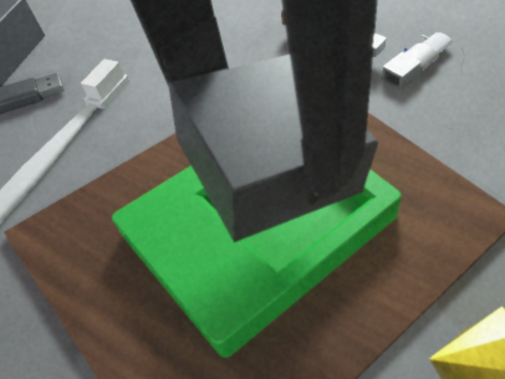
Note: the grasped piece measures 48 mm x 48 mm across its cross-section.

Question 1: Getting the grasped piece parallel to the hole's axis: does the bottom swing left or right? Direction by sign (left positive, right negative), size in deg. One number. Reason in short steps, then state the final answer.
Bottom at (268, 166)
20 mm back along its center line: (271, 124)
If it were straight, that would be at (261, 124)
The difference has a component of 9.9 px right
At about 3.18 px/mm, that's 9.9 / 3.18 = 3.1 mm
Its rear end leans asin(3.1 / 20) = 9° that way, so its bottom points left
Answer: -9
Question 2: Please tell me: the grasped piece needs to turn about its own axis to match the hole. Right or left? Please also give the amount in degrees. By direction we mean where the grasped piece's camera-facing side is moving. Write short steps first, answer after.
Across its bottom, its midline runs from (205, 188) to (325, 147)
Matched to the hole, that would run from (212, 198) to (317, 139)
So it's rolled about 12° left
Answer: Right, 12°
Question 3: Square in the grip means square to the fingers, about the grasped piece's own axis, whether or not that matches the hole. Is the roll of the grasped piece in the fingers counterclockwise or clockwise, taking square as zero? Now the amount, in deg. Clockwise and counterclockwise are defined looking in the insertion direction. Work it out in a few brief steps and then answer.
Across its bottom, its midline runs from (205, 188) to (325, 147)
Square in the fingers, that would run from (216, 202) to (313, 136)
So it's rolled about 17° clockwise
Answer: Clockwise, 17°
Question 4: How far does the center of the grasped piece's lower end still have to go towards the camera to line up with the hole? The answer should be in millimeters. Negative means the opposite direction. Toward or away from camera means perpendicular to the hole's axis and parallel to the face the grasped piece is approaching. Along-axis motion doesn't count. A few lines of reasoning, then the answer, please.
Bottom at (268, 166), hole at (285, 195)
Gap along the axis ≈ 27.6 mm
Pushed straight in, it lands at (276, 213)
Its miss has a component of 16.8 px closer to the camera
Scale that way ≈ 1.97 px/mm
Offset = 16.8 / 1.97 = 8.5 mm
Answer: -8.5
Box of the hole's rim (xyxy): [201, 135, 370, 269]
